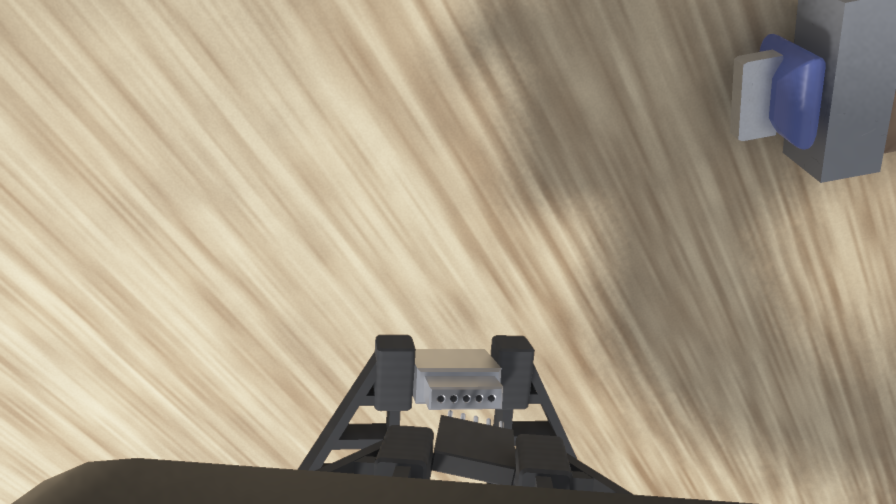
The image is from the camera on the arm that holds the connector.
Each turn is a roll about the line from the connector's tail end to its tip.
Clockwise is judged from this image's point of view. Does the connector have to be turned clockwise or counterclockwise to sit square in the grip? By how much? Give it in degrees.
8 degrees counterclockwise
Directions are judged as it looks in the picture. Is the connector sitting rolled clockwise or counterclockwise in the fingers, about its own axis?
Clockwise
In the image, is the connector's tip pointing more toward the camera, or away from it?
Away
